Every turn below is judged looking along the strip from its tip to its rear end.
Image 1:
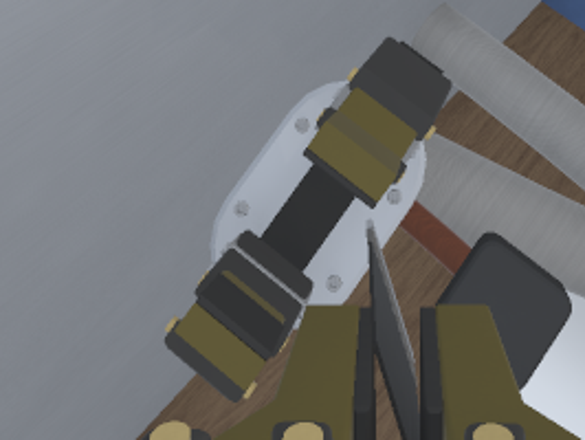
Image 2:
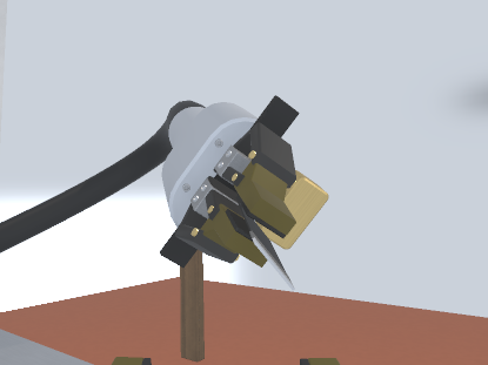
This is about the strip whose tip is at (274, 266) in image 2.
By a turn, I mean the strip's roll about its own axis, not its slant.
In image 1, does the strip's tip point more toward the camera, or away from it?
Away
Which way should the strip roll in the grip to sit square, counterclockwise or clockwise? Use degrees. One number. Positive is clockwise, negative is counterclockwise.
-17
